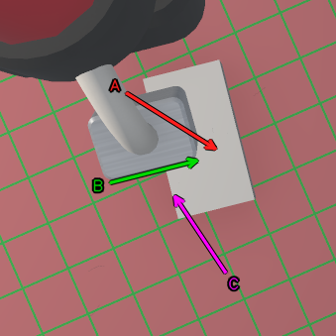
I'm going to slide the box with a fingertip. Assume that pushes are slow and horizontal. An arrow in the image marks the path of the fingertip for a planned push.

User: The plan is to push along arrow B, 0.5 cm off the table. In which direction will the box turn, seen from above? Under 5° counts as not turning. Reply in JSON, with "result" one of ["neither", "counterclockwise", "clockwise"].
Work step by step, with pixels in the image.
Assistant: The push goes from (110, 182) to (196, 160).
In the image, it goes mostly right.
The center of mass is at (200, 139).
The push's line passes below the center of mass.
Pushing right, below the center of mass, turns it counterclockwise.
Answer: {"result": "counterclockwise"}
